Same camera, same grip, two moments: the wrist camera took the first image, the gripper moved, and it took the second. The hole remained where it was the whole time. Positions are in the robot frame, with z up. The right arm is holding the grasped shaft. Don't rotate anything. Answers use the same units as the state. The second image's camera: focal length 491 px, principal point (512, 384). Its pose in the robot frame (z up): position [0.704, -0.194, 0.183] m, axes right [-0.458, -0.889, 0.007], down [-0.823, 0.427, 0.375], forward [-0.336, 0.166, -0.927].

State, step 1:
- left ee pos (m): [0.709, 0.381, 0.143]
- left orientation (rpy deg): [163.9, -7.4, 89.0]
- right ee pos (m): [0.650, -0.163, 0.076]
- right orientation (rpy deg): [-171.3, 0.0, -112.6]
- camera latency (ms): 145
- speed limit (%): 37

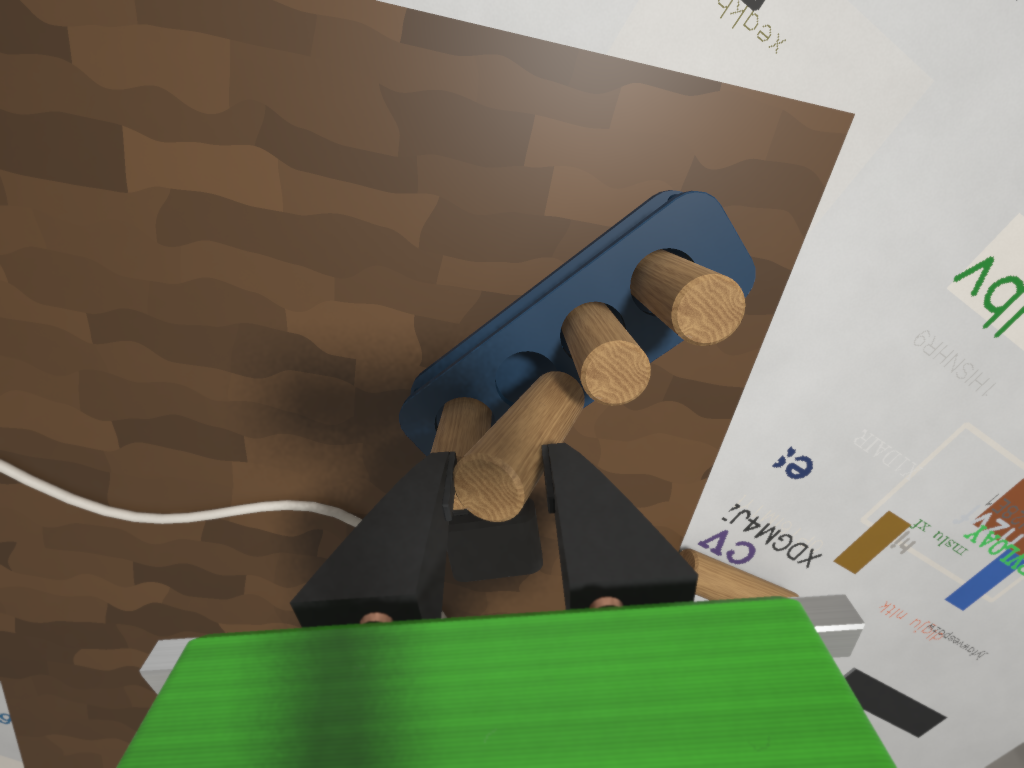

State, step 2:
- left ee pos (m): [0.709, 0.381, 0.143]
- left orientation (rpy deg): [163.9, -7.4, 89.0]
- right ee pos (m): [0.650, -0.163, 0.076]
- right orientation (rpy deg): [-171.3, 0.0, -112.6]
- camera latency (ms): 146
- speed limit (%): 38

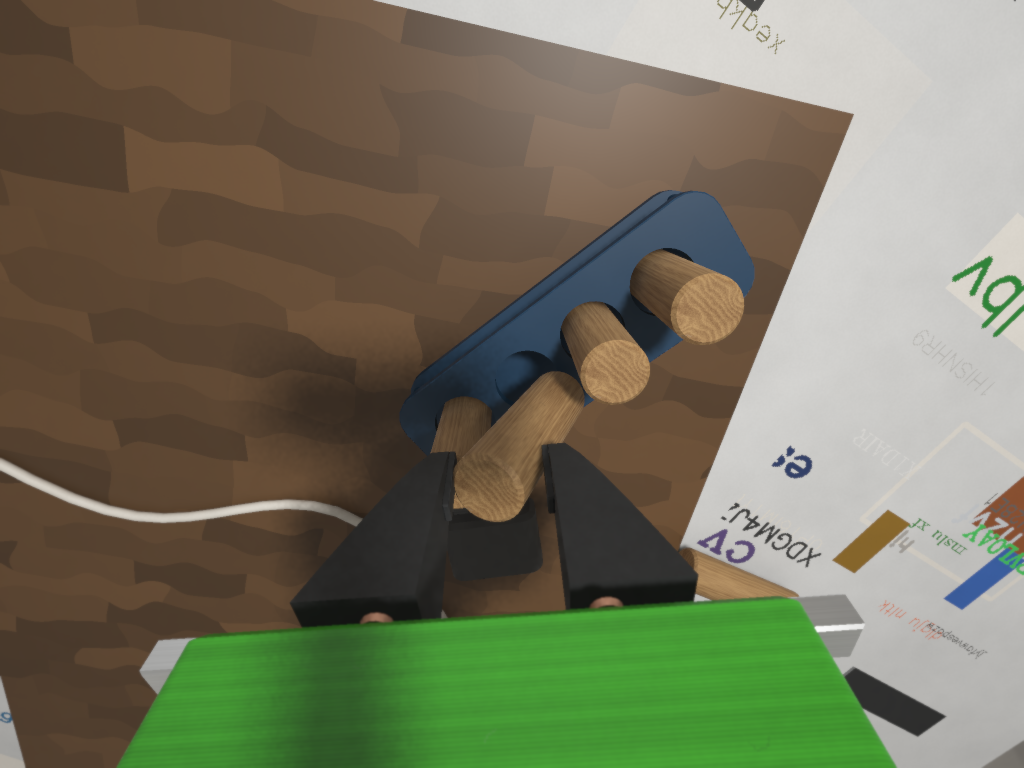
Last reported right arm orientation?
[-171.3, 0.0, -112.6]
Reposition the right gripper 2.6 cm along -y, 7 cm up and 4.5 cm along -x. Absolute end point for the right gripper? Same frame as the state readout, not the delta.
[0.605, -0.189, 0.146]
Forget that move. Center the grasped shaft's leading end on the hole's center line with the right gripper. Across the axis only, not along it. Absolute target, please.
[0.658, -0.155, 0.076]
